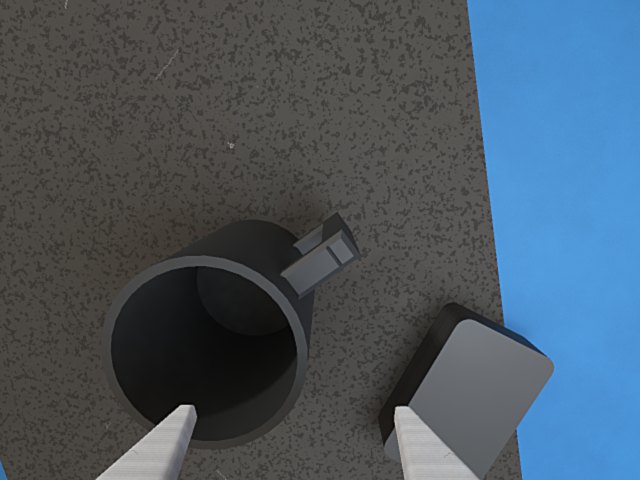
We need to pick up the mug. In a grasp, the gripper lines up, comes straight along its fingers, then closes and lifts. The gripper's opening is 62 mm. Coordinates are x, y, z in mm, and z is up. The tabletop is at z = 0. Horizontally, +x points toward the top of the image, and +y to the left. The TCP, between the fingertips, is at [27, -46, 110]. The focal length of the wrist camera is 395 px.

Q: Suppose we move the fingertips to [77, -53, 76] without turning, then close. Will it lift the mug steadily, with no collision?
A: No
